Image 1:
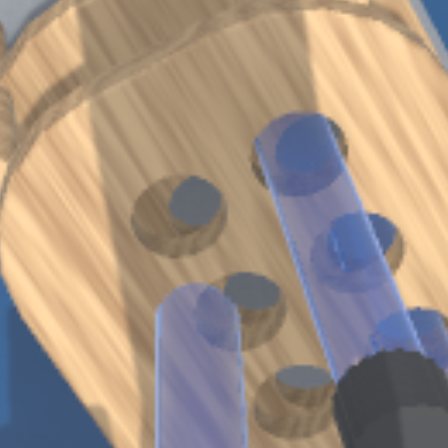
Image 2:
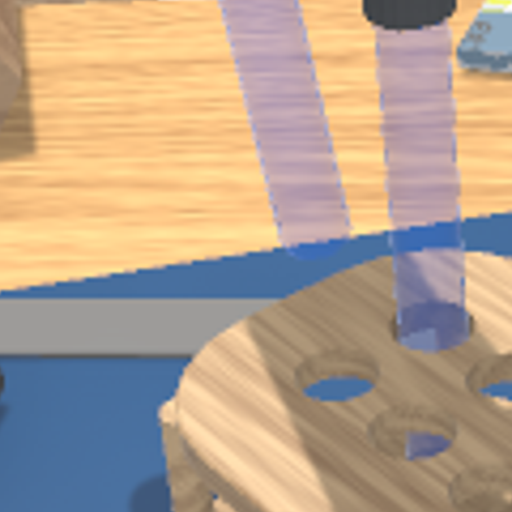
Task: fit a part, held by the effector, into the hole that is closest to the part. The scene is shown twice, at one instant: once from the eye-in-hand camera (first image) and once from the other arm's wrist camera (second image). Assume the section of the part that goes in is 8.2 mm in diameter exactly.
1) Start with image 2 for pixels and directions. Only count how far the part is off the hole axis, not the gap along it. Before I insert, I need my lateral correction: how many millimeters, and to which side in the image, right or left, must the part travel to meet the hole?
0.7 mm, right
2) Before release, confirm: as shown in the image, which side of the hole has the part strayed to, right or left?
Left
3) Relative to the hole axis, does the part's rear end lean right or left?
left
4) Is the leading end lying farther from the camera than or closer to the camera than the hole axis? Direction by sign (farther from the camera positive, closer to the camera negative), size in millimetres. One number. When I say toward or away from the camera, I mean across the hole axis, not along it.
0.0
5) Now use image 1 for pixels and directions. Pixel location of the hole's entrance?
(179, 216)
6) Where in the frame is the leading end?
(197, 316)
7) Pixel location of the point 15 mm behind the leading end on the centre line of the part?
(200, 406)
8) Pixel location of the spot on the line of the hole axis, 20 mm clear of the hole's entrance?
(205, 322)
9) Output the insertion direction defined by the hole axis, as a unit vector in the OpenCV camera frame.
[-0.05, -0.46, 0.89]
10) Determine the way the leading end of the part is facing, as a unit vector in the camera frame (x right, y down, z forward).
[0.06, -0.44, 0.89]
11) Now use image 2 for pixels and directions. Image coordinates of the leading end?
(317, 240)
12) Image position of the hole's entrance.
(337, 374)
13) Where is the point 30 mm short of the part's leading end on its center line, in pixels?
(261, 10)
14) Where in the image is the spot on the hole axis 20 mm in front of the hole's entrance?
(323, 233)
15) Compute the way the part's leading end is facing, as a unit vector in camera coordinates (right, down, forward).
[0.24, 0.81, 0.54]
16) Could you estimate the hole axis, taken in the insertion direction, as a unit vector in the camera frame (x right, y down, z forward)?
[0.13, 0.82, 0.55]
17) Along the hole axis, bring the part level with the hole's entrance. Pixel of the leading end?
(330, 374)
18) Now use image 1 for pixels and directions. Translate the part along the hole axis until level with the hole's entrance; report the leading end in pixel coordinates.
(172, 216)
